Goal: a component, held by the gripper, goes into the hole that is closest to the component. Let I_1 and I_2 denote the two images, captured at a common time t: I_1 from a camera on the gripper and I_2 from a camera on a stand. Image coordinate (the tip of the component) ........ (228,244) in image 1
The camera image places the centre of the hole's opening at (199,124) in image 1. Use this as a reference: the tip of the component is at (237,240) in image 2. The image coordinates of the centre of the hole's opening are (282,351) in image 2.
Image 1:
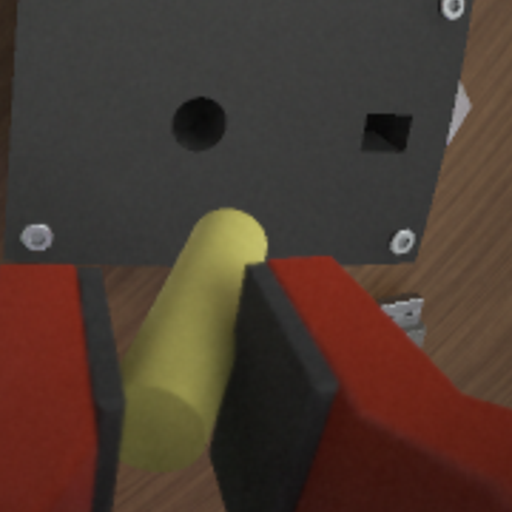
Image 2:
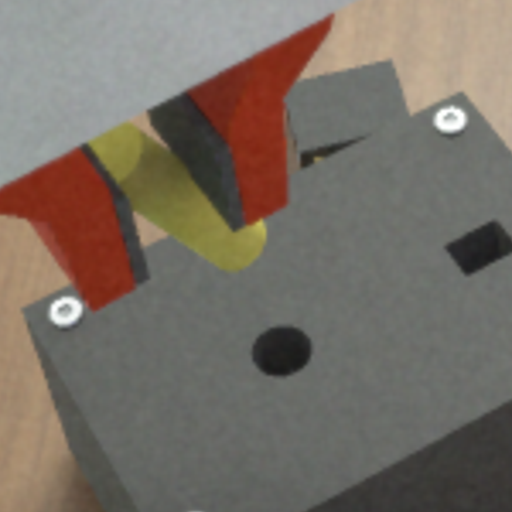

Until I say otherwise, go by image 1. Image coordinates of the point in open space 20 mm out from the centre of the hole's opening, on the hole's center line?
(232,170)

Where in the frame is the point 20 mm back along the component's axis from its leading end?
(190,337)

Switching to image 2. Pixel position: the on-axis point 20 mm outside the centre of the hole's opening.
(266,274)

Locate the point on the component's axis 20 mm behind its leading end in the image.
(165,190)

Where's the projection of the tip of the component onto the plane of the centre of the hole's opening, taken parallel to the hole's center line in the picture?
(267,380)

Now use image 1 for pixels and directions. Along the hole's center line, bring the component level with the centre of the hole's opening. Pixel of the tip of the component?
(171,143)

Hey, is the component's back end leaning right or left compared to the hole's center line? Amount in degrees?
left, 25.3 degrees

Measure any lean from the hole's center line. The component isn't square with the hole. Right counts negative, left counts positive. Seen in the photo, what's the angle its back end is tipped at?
25.3°

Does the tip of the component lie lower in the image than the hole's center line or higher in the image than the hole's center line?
lower

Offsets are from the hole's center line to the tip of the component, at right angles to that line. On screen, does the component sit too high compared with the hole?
No

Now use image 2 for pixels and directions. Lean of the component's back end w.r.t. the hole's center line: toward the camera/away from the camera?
toward
